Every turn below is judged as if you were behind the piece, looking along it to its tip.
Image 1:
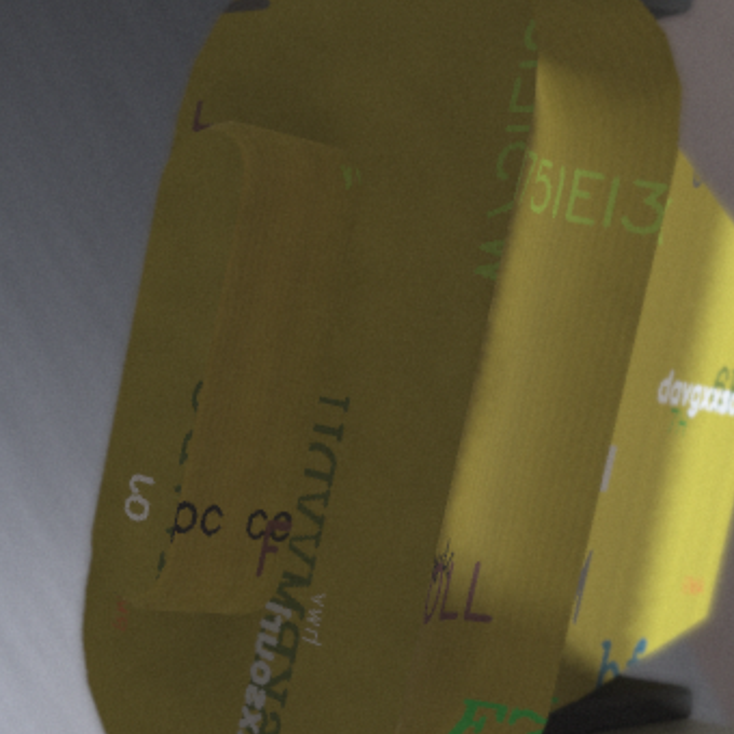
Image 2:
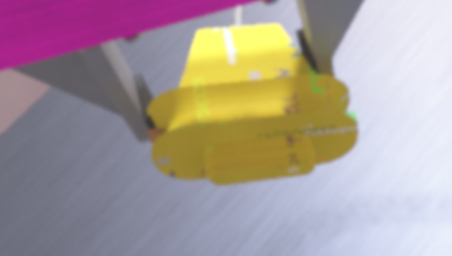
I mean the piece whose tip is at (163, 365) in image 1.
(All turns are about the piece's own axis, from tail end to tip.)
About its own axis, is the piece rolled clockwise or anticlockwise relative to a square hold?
anticlockwise
